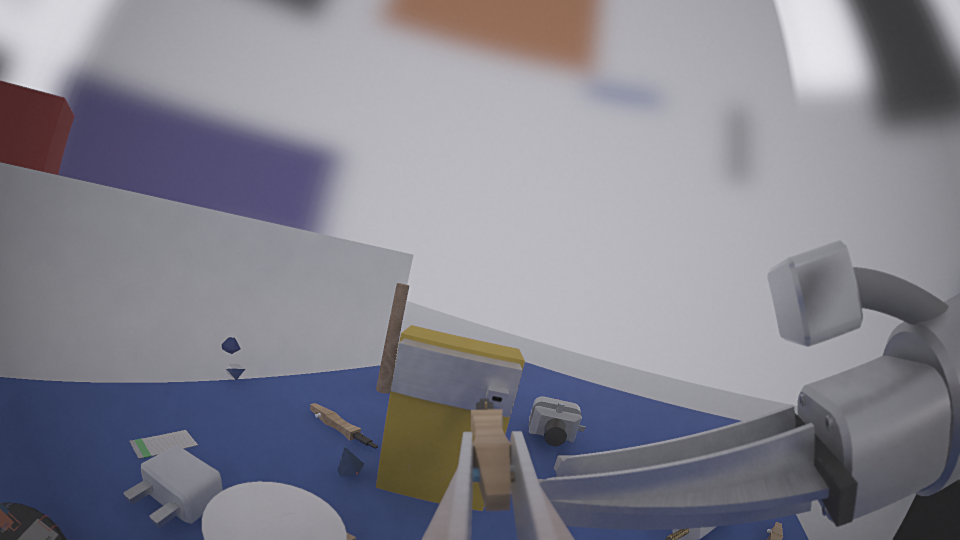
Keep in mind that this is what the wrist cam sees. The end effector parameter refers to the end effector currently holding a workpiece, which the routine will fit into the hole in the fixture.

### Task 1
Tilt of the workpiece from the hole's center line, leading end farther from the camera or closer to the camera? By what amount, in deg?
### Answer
farther, 1 deg
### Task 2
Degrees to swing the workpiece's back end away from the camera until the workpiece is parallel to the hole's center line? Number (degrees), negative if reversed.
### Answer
1
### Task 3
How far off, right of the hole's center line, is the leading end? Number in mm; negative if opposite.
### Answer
-6.3
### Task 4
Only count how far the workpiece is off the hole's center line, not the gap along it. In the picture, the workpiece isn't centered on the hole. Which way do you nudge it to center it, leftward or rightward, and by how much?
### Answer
Rightward, 6.3 mm
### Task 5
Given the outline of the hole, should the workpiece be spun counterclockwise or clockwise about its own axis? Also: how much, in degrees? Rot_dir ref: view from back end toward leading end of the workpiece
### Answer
Can't tell exactly from this view: probably between 20 deg clockwise and 11 deg counterclockwise. A closer look or another angle would help.
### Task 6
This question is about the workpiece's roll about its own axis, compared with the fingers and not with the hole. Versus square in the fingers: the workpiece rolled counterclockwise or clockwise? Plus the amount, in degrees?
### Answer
Can't tell exactly from this view: probably between 24 deg clockwise and 7 deg counterclockwise. A closer look or another angle would help.
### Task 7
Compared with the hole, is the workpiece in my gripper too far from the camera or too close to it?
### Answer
It's too close to the camera.
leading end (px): [484, 400]
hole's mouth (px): [497, 399]
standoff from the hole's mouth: 23.5 mm
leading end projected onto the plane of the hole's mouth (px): [483, 383]
